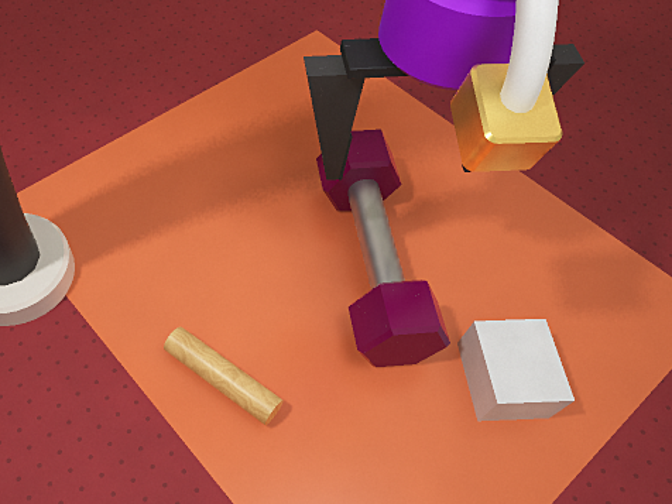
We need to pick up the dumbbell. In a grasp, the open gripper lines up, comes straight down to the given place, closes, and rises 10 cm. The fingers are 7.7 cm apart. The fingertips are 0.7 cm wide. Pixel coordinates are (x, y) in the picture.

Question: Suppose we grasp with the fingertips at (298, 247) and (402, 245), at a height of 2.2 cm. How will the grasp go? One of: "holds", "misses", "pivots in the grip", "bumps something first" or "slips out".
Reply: holds
